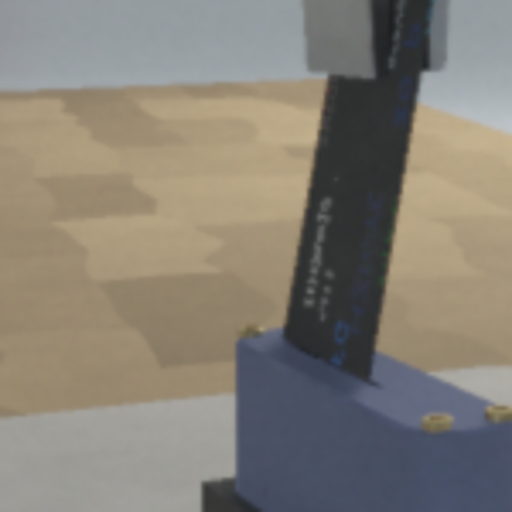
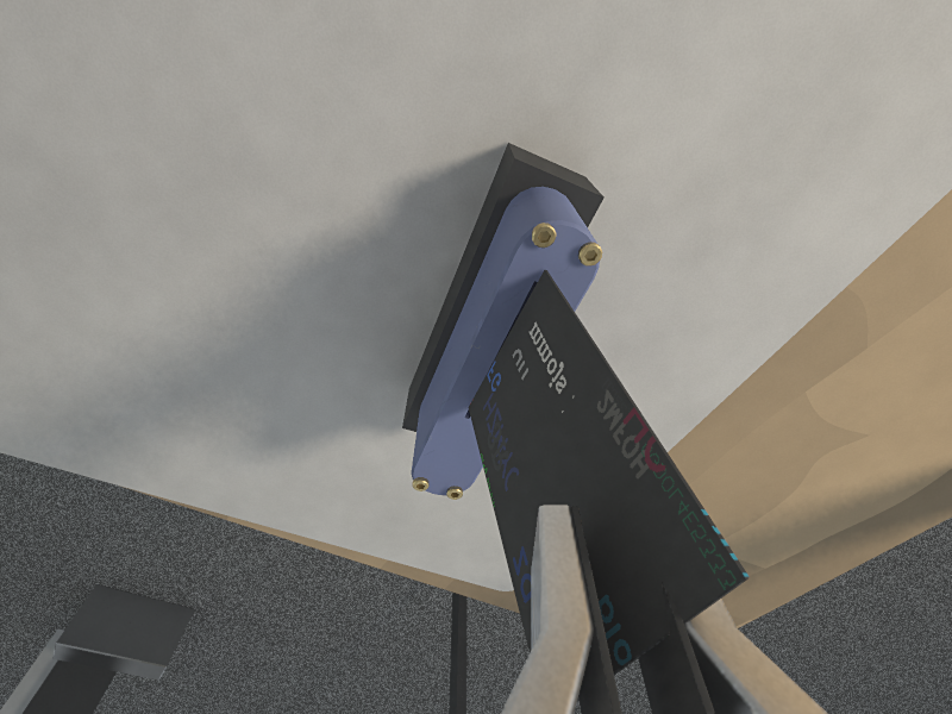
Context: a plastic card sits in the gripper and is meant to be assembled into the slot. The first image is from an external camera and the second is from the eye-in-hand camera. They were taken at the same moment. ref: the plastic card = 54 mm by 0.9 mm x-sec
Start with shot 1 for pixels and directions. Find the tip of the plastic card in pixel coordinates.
(323, 359)
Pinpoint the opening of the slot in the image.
(332, 363)
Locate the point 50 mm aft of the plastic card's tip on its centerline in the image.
(361, 139)
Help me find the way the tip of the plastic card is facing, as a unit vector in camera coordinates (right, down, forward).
[-0.16, 0.98, -0.12]
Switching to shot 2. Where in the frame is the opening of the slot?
(498, 357)
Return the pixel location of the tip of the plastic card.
(503, 345)
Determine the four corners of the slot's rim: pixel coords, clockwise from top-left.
(533, 282), (539, 284), (469, 417), (465, 416)
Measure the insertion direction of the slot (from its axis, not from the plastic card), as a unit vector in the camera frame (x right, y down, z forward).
[-0.01, -0.56, 0.83]
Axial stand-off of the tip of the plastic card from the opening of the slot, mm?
0.1 mm
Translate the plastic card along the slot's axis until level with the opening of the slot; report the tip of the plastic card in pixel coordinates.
(503, 345)
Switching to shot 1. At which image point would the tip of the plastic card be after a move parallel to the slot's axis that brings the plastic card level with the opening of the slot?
(323, 360)
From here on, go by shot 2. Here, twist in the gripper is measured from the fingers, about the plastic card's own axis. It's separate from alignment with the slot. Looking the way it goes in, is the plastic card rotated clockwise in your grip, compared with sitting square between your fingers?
Yes
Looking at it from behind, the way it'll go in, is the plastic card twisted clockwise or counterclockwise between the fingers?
clockwise
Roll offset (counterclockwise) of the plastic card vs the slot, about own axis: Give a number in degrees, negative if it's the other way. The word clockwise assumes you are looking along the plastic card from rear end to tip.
-2
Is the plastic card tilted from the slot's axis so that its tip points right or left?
left
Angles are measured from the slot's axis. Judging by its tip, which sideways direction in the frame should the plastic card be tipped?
Right
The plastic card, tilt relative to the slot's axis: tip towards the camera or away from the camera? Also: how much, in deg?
towards, 6°
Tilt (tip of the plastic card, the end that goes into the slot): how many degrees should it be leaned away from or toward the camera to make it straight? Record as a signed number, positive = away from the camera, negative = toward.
6°
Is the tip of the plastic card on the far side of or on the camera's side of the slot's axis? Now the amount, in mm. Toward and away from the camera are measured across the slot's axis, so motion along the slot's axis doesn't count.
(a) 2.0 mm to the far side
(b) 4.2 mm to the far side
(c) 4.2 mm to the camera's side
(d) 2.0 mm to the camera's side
c
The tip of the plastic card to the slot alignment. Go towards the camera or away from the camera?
away
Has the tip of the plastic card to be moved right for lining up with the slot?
no
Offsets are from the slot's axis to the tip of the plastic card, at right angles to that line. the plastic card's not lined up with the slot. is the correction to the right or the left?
to the left
